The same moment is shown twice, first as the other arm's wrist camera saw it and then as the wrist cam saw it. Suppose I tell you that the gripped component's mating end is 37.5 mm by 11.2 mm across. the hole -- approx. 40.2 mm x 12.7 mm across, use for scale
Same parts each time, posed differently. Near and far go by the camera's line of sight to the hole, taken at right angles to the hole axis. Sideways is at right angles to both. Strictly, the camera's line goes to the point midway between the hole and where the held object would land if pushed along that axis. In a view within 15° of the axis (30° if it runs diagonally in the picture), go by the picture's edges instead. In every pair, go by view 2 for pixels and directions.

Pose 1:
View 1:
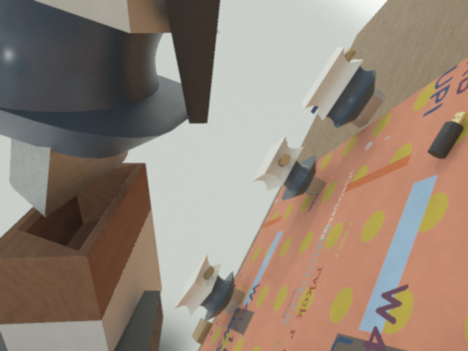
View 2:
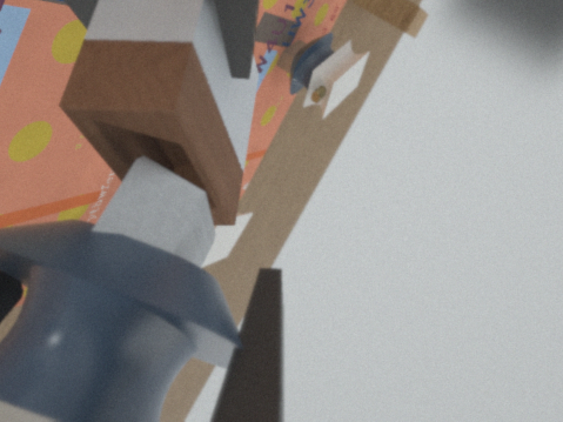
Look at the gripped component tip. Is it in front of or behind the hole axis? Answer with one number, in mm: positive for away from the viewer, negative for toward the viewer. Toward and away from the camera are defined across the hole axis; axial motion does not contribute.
3.2
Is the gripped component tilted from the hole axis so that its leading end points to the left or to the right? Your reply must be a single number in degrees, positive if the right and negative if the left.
16
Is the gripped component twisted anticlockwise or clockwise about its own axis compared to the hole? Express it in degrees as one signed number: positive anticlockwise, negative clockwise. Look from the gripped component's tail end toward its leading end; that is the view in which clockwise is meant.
-9

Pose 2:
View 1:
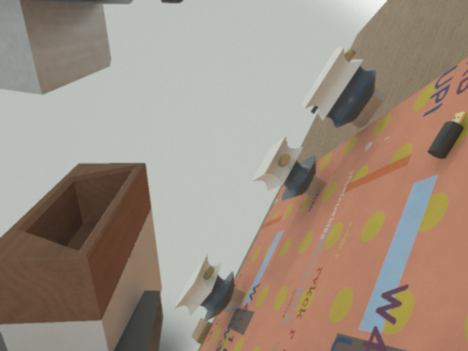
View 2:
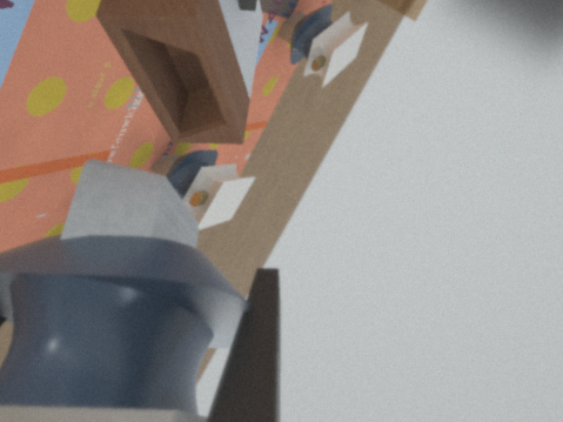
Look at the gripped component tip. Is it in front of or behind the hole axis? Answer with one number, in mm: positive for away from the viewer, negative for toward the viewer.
0.0
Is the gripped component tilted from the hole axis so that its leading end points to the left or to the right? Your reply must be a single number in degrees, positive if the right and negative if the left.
0
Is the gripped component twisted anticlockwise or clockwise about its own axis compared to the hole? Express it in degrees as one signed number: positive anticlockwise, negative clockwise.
0

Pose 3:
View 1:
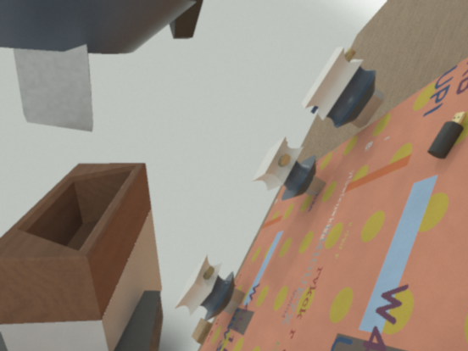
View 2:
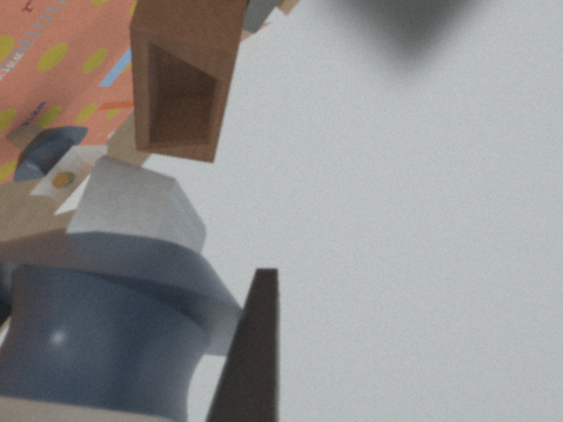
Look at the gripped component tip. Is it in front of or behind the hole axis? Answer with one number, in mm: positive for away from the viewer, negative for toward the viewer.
3.6
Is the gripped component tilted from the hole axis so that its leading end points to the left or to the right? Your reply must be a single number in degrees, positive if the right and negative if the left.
5
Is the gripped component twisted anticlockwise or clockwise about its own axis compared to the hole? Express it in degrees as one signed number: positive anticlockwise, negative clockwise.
18

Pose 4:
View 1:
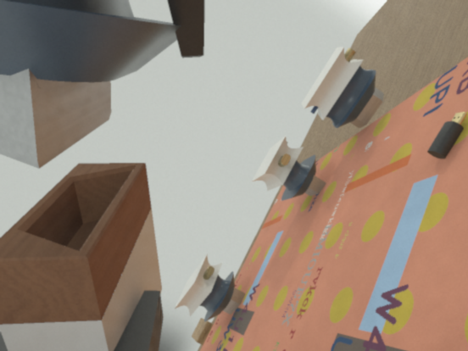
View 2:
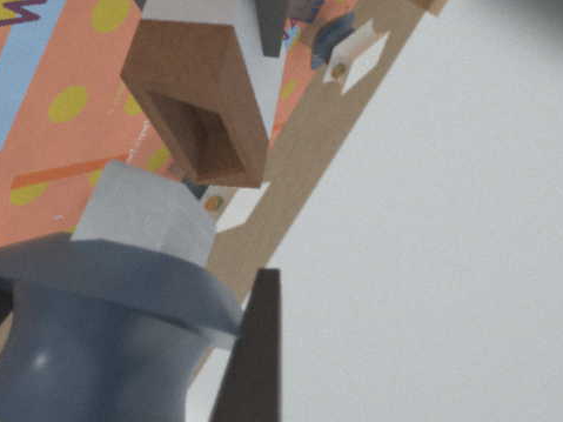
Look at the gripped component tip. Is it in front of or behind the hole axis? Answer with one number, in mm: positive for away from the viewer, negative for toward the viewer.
-5.6
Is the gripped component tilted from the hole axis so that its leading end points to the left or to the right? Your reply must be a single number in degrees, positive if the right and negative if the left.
6
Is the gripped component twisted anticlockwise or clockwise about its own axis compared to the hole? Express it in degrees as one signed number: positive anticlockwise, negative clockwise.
0

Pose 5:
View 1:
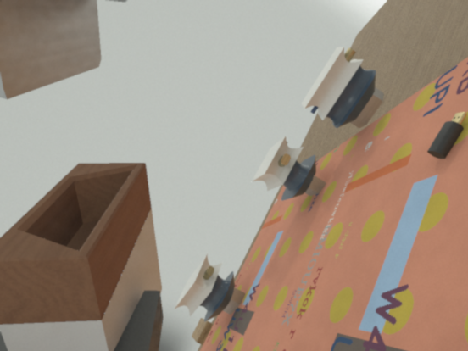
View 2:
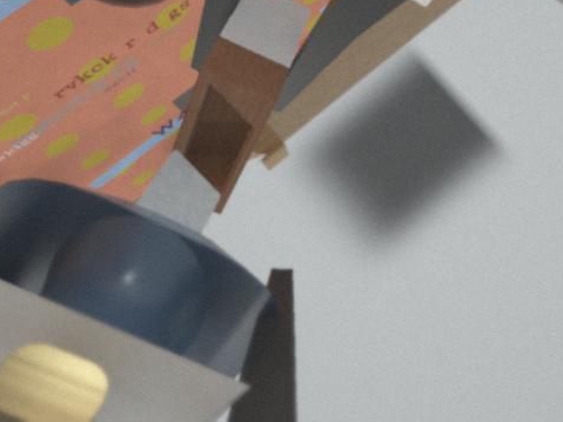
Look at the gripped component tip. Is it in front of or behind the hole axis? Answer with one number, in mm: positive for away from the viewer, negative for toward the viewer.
-9.3
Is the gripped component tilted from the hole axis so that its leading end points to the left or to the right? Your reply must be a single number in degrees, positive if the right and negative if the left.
5
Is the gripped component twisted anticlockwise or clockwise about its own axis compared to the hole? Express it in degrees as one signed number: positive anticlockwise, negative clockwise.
-1

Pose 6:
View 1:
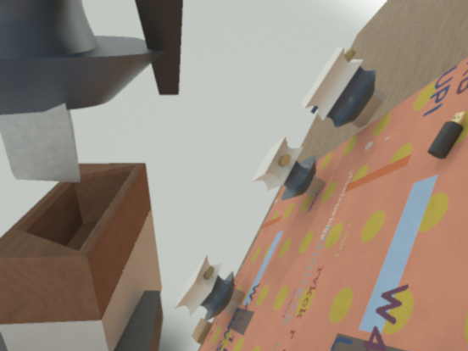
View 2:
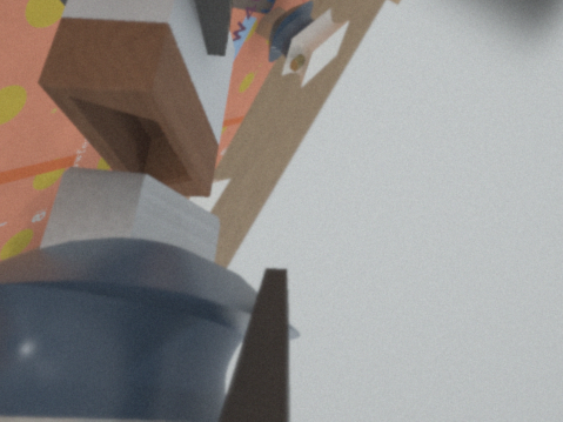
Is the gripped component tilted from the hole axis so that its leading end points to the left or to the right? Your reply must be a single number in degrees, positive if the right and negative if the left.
0
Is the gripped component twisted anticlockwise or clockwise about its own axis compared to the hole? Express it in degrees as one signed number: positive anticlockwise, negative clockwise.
22
